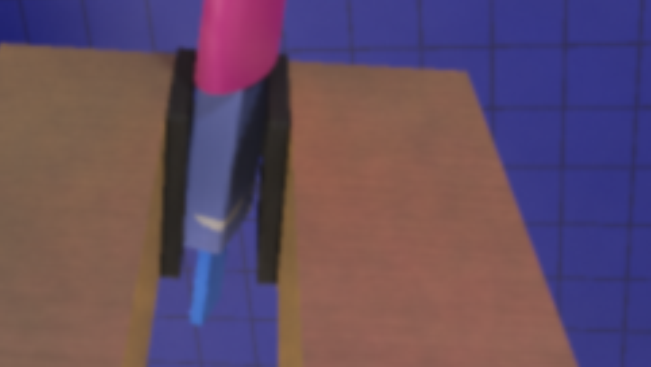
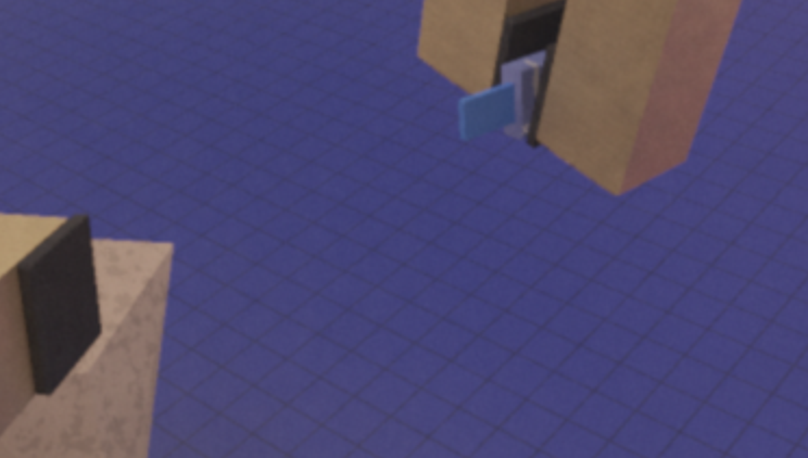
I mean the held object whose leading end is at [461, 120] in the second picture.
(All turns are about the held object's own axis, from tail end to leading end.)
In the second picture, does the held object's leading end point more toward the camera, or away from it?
Toward
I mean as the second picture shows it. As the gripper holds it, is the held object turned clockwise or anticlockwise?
Anticlockwise
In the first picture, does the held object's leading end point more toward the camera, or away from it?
Away
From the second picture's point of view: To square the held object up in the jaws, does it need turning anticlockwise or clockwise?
Clockwise
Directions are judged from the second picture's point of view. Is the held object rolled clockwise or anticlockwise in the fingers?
Anticlockwise
